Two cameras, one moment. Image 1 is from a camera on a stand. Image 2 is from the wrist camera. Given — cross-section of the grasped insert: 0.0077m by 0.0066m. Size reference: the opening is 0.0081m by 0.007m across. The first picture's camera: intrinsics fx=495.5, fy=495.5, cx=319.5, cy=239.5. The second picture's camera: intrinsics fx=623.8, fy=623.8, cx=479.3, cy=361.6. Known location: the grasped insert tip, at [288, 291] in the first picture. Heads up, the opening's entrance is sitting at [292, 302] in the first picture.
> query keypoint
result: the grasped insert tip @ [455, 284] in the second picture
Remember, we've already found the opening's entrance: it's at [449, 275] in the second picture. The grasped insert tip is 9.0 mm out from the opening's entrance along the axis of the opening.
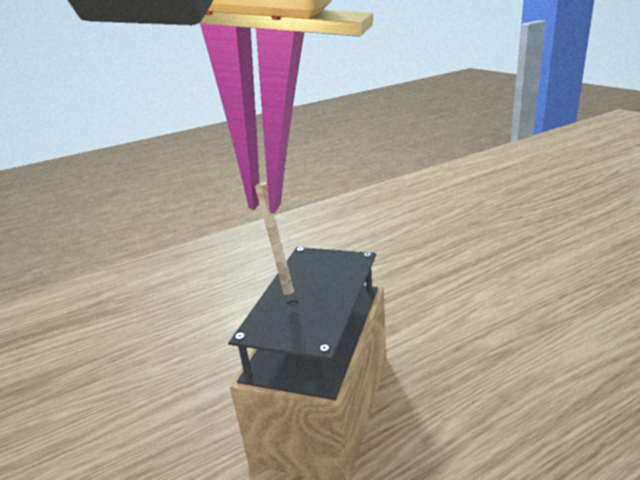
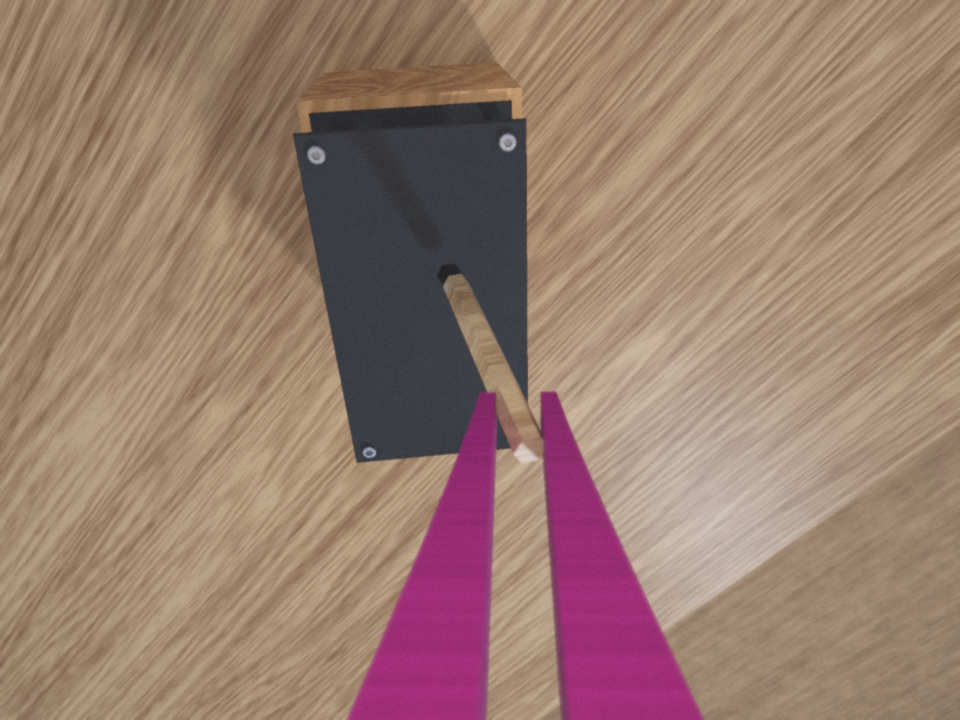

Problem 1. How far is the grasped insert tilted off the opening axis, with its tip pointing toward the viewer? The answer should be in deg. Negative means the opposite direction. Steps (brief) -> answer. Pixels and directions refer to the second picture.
If it were straight, the grasped insert would be seen about 25° from end-on
It's seen about 32° from end-on
Its rear end leans 32 - 25 = 7° away from the viewer, so its tip points toward the viewer
Answer: 7
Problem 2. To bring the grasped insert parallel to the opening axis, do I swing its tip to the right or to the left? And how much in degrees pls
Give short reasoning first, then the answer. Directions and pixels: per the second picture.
Tip at [455, 284]
50 mm back along its center line: [503, 388]
If it were straight, that would be at [468, 376]
The difference has a component of 33.3 px to the right
At about 4.34 px/mm, that's 33.3 / 4.34 = 7.7 mm
Its rear end leans asin(7.7 / 50) = 9° that way, so its tip points to the left
Answer: right, 9°
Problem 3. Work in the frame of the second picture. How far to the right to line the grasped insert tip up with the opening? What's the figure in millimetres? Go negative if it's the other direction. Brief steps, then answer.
Tip at [455, 284], opening at [449, 275]
Gap along the axis ≈ 9.0 mm
Pushed straight in, it lands at [454, 272]
Its miss has a component of 4.7 px to the right
Scale that way ≈ 3.25 px/mm
Offset = 4.7 / 3.25 = 1.4 mm
Answer: -1.4
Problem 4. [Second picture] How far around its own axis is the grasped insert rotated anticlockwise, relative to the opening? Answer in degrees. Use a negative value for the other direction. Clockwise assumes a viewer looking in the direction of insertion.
0
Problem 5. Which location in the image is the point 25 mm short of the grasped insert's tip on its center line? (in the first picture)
[279, 255]
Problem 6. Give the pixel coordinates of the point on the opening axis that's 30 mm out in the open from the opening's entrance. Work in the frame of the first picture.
[287, 262]
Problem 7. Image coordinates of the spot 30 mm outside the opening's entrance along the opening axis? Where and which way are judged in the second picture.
[455, 320]
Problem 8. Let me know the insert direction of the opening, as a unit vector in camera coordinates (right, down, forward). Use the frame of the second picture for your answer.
[-0.09, -0.52, 0.85]
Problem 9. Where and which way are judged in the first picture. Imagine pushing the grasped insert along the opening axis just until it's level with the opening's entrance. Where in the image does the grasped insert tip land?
[290, 303]
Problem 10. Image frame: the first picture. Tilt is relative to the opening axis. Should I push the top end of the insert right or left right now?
Right
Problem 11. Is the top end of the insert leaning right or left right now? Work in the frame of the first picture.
Left
